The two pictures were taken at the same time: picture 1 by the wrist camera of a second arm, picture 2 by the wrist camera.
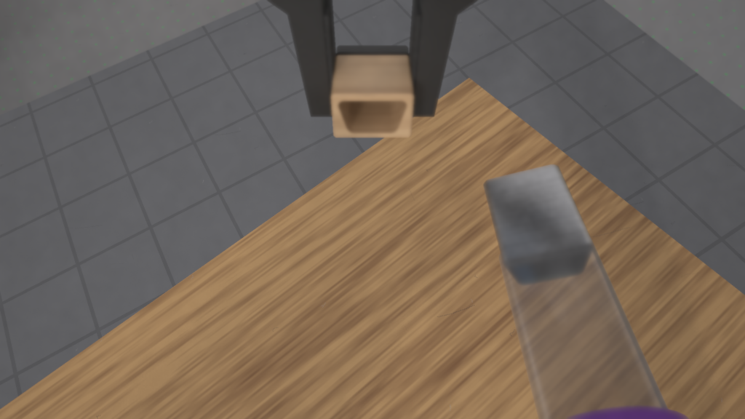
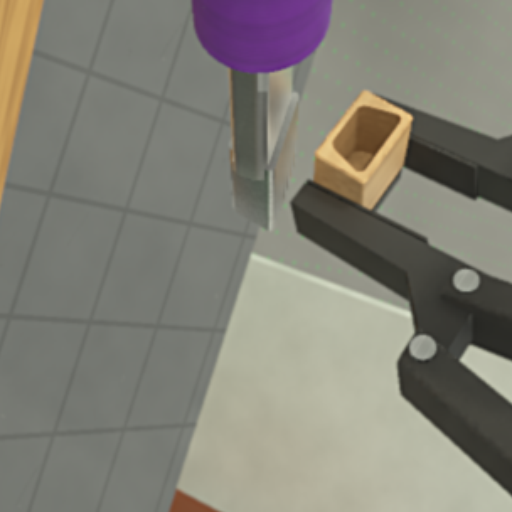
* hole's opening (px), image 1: (372, 117)
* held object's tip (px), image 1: (521, 186)
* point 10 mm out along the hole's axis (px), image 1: (372, 144)
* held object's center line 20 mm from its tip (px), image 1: (548, 263)
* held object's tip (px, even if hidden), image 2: (262, 190)
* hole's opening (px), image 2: (364, 134)
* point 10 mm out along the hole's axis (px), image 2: (367, 106)
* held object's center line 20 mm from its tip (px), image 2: (262, 127)
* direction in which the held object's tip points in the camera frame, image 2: [0.00, 0.50, 0.86]
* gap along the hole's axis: 20.0 mm
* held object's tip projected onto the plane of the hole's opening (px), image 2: (263, 242)
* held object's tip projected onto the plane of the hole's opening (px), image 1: (502, 128)
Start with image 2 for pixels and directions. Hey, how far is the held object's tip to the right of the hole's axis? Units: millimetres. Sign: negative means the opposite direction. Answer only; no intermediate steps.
-17.1
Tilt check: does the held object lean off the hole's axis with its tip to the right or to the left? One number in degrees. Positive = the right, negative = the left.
0
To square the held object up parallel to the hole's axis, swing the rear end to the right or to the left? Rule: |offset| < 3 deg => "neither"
neither
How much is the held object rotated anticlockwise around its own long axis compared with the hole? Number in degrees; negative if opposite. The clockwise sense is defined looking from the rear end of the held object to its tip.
18
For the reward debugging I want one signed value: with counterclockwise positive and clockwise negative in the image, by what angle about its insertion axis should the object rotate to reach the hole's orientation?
-18°
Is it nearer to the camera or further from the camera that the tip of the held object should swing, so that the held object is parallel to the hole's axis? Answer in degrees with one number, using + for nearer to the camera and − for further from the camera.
0
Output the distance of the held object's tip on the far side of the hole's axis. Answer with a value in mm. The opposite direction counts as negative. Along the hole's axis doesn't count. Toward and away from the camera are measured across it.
-23.9
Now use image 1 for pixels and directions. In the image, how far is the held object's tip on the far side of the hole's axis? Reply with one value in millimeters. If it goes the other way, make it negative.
9.5
